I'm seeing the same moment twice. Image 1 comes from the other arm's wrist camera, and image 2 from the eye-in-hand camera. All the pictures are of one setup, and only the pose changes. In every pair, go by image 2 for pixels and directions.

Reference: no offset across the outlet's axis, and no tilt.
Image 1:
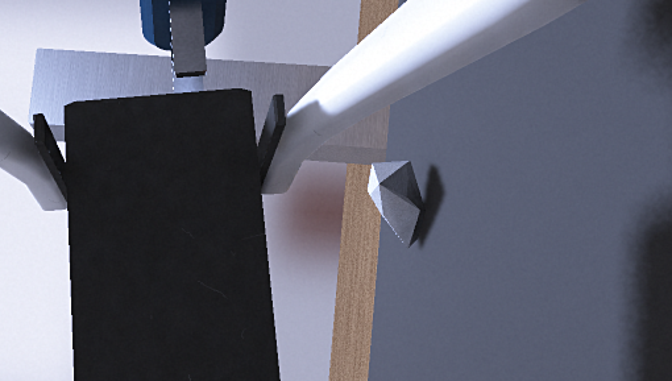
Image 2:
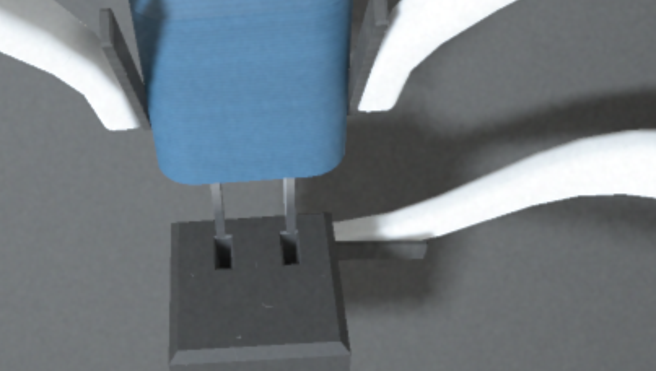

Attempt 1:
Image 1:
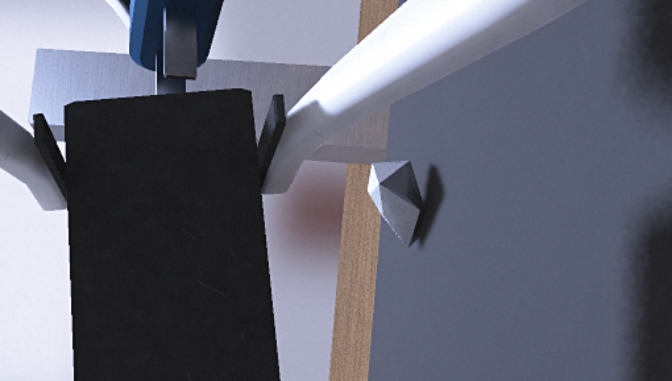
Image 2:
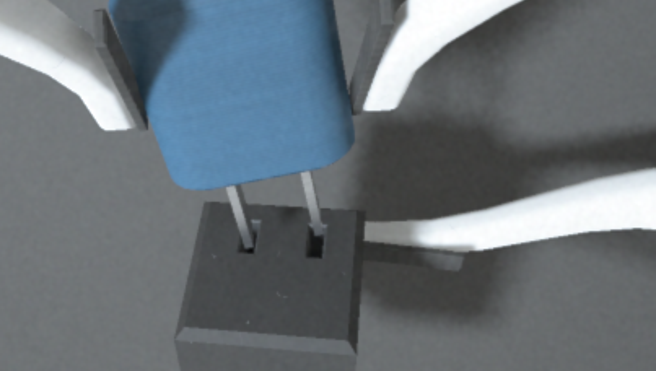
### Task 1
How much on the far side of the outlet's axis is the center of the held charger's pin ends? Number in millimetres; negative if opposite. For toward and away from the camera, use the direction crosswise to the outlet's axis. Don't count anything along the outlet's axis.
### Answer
-3

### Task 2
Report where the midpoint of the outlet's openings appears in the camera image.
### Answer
(282, 238)

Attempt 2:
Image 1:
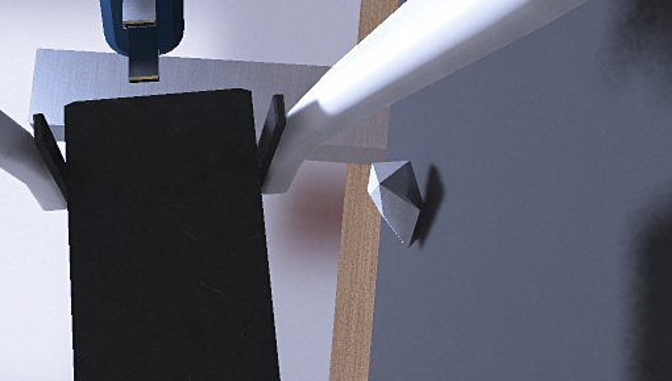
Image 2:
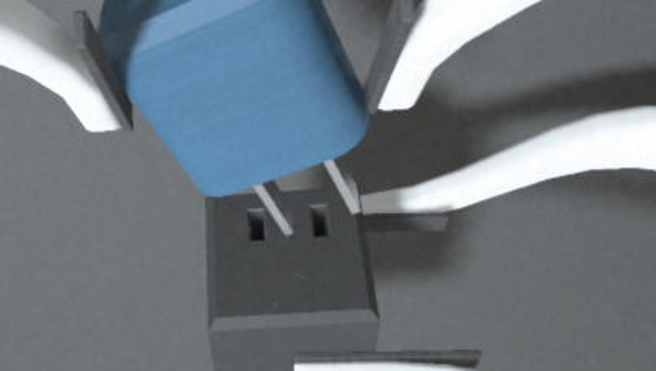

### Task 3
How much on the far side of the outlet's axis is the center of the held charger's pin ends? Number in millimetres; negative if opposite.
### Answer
-9

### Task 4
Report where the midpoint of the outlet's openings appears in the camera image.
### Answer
(288, 222)

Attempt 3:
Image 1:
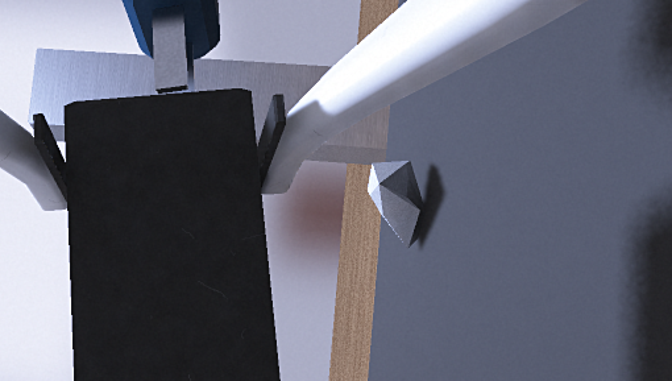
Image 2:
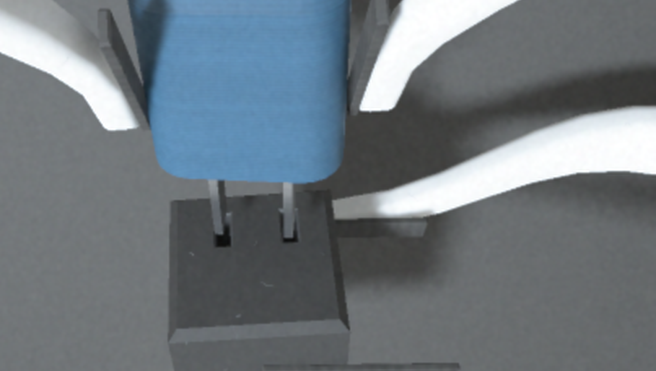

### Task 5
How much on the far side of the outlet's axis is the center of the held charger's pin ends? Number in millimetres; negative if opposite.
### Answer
-3

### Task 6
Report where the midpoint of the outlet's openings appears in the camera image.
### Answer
(256, 227)

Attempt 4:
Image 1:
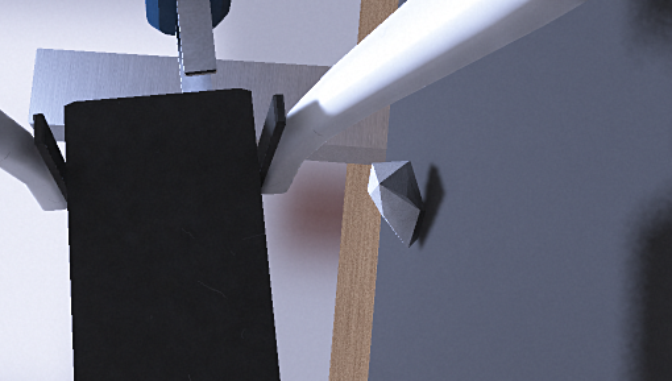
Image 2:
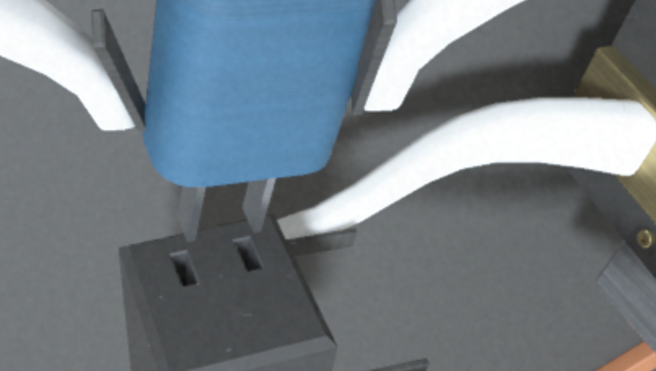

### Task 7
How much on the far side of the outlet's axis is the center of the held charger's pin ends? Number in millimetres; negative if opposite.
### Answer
2

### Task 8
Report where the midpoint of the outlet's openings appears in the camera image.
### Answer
(216, 260)

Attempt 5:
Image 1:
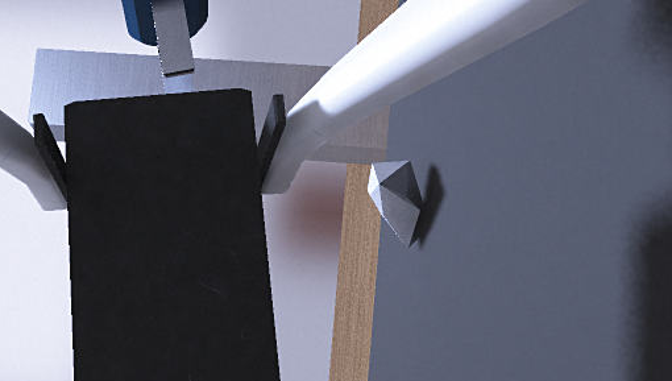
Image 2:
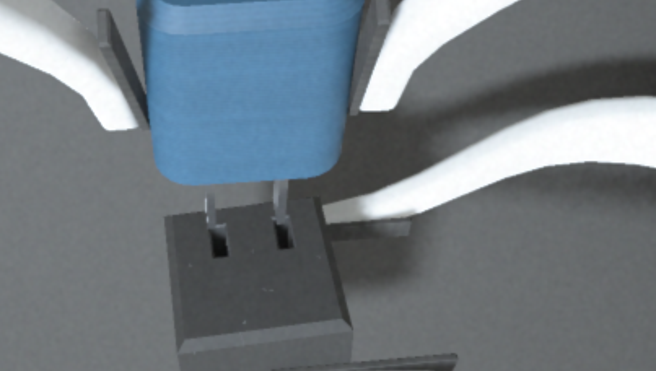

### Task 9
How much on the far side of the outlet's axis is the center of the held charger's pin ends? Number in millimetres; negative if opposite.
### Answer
-2

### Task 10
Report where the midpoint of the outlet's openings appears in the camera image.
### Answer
(251, 236)
